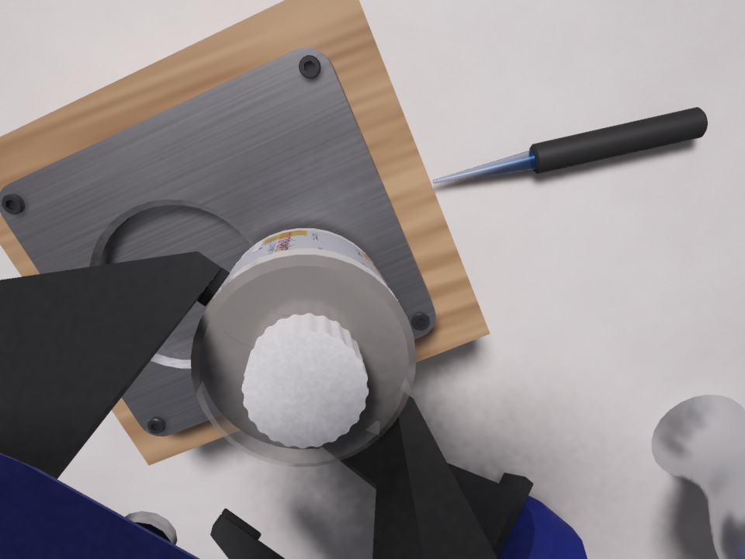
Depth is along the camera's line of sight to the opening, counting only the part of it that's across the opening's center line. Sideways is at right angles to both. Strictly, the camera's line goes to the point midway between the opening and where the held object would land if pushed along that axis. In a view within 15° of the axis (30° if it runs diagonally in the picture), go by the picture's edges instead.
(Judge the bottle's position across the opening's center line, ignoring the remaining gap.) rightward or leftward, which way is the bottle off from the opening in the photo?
rightward

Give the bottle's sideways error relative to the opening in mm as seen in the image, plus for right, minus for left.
+35.4 mm

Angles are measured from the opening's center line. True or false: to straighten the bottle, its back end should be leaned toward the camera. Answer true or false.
false

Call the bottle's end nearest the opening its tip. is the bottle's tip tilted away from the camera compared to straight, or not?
yes

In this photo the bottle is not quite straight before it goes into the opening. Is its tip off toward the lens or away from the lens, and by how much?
Away from the lens, 9°
